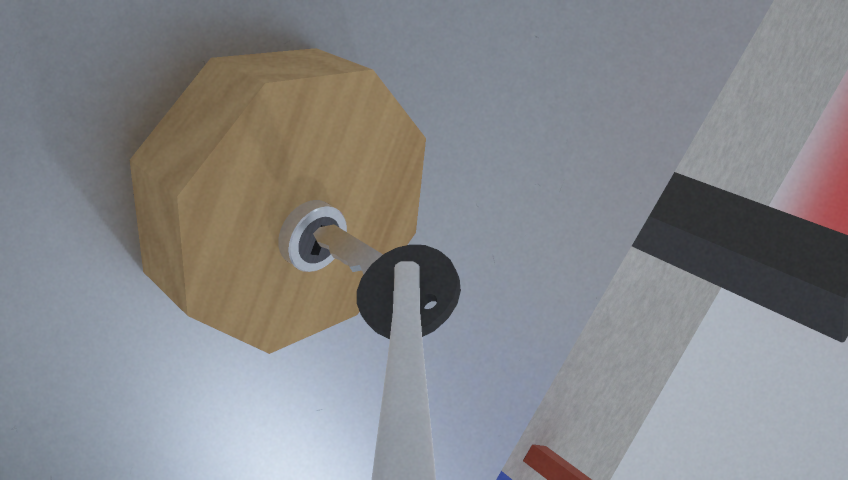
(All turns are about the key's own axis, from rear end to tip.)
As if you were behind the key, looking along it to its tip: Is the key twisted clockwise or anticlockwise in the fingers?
Anticlockwise

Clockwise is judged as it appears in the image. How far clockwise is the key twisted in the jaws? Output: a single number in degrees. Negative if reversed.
-24

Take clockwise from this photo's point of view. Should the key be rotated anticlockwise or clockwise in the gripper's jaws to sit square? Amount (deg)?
Clockwise, 24 degrees

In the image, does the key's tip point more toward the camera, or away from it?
Away

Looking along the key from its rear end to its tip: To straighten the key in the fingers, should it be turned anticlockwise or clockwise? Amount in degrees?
Clockwise, 24 degrees
